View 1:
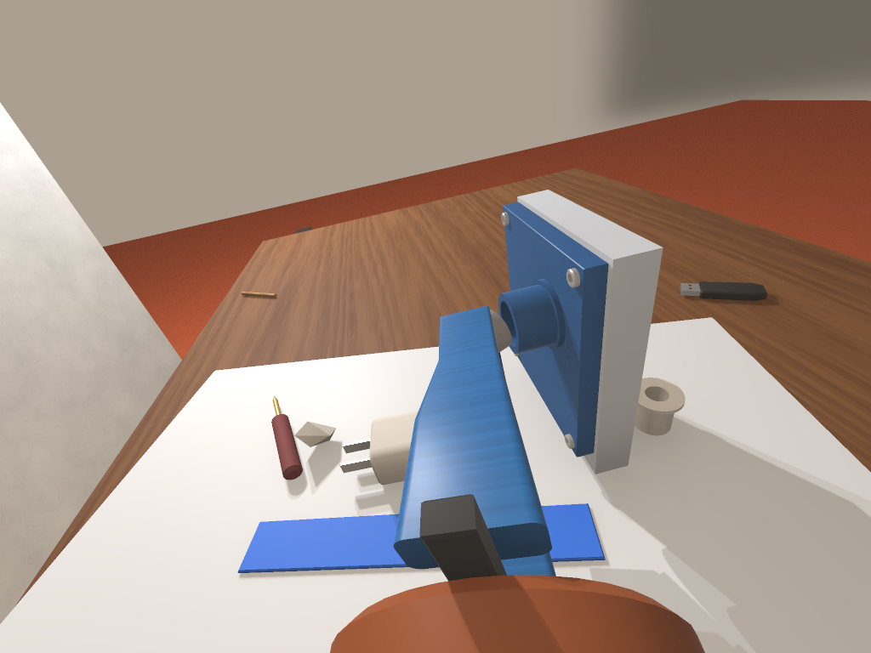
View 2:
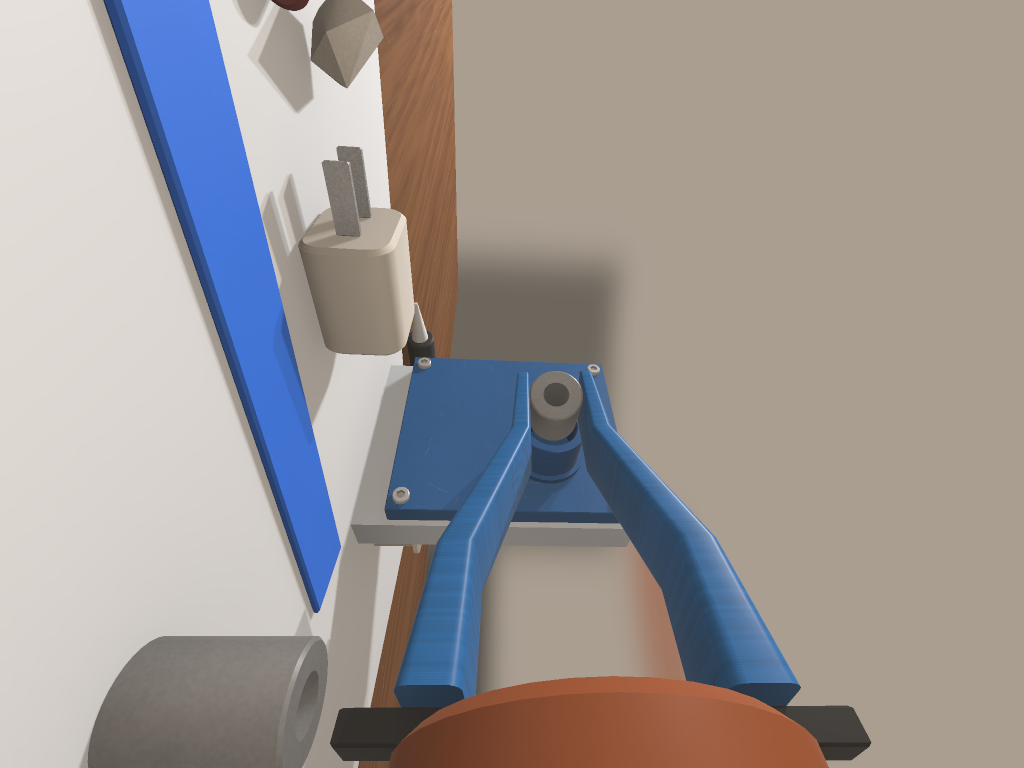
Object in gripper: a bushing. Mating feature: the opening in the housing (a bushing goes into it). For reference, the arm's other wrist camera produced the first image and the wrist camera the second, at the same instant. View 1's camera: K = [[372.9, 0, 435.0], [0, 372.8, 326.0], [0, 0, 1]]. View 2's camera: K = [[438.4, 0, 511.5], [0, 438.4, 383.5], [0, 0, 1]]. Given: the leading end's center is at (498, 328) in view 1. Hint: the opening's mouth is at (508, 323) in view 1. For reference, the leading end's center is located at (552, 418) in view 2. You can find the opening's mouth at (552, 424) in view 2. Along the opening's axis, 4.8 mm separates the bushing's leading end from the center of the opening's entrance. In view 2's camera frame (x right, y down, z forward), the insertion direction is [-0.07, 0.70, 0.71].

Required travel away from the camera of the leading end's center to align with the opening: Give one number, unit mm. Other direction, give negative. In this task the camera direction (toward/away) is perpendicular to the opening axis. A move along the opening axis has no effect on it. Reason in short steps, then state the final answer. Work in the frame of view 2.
View 2: leading end at (552, 418), opening at (552, 424)
View 1: leading end at (498, 328), opening at (508, 323)
Let g be the gap along the axis, d the offset away from view 2's camera, and s the offset to the right in view 2
s ≈ -0.4 mm
In view 2 it looks 2.5 mm out along the axis: 0.64 g + 0.77 d = 2.5
In view 1 it looks 4.6 mm out along the axis: 0.97 g + 0.15 d - 0.17 s = 4.6
Solving: g = 4.8 mm, d = -0.7 mm
Final answer: 0.7

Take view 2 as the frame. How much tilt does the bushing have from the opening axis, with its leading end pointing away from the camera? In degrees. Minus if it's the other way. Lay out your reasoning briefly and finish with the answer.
If it were straight, the bushing would be seen about 41° from end-on
It's seen about 20° from end-on
Its rear end leans 41 - 20 = 21° nearer to the camera, so its leading end points further from the camera
Final answer: 21
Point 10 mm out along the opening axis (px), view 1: (486, 329)
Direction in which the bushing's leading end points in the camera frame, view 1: [0.83, -0.49, 0.27]
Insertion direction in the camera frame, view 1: [0.97, -0.24, 0.04]
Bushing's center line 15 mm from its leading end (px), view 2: (554, 404)
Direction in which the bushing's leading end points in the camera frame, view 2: [0.03, 0.40, 0.91]
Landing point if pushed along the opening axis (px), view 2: (551, 425)
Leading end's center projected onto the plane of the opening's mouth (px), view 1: (508, 325)

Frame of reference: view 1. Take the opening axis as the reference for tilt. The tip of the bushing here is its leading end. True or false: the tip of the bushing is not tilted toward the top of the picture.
False

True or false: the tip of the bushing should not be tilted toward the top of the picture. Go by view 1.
True
